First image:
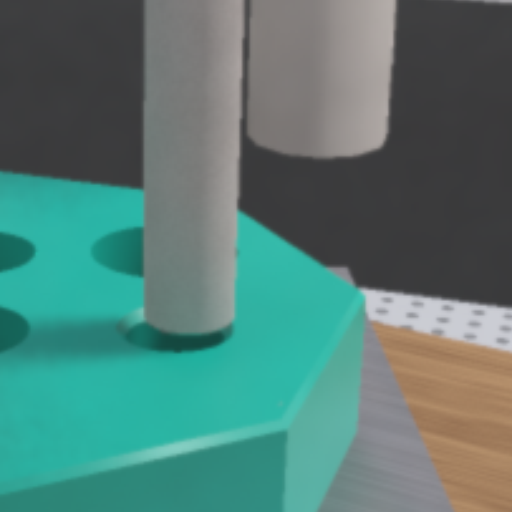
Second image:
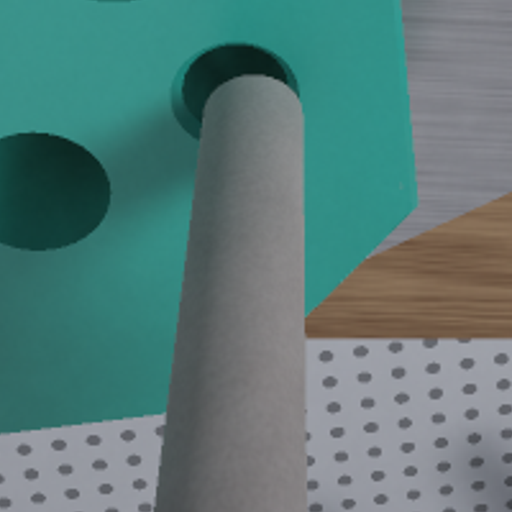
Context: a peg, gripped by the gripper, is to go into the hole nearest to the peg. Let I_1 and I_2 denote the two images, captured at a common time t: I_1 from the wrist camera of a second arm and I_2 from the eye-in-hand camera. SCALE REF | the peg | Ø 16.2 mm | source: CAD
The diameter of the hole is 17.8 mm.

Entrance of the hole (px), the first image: (175, 327)
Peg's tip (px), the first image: (188, 318)
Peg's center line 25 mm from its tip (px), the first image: (191, 185)
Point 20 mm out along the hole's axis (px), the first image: (176, 223)
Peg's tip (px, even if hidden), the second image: (253, 113)
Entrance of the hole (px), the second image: (234, 96)
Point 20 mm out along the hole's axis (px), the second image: (227, 189)
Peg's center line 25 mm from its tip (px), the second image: (246, 238)
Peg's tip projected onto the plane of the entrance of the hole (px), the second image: (254, 101)
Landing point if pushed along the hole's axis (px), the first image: (188, 333)
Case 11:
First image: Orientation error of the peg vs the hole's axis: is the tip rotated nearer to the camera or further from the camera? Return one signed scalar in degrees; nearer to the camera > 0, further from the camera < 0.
0
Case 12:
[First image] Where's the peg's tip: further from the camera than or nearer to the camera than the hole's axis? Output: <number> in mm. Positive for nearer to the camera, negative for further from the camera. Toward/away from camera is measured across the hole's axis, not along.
2
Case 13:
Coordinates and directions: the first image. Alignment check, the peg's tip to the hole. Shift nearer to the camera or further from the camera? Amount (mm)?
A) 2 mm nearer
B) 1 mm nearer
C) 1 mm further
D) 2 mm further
D
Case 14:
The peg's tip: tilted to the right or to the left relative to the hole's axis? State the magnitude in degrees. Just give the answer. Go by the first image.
0 degrees
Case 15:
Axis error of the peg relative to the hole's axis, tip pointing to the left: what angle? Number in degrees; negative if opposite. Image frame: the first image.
0
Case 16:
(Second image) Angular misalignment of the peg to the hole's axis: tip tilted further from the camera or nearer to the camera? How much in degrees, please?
0 degrees
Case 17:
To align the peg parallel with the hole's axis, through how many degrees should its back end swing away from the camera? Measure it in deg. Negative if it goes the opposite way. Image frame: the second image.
0
